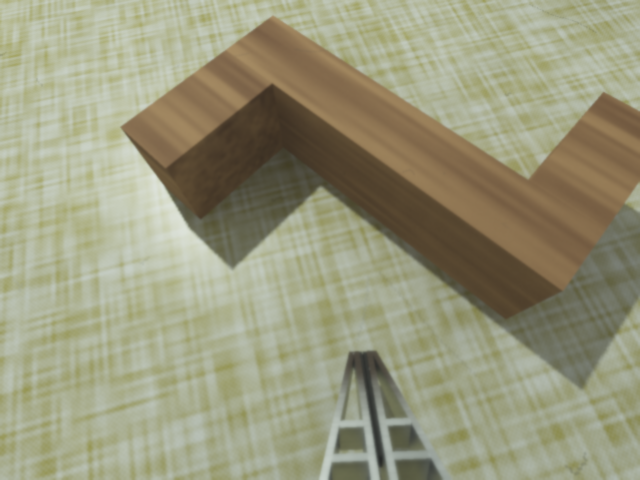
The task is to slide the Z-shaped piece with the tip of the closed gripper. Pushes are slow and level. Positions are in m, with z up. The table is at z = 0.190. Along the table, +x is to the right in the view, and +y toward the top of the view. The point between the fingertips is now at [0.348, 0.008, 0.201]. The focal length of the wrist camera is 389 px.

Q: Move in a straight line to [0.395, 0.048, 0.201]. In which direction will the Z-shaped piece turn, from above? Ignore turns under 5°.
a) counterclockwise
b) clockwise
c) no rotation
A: a

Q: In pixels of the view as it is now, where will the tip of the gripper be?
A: [509, 223]
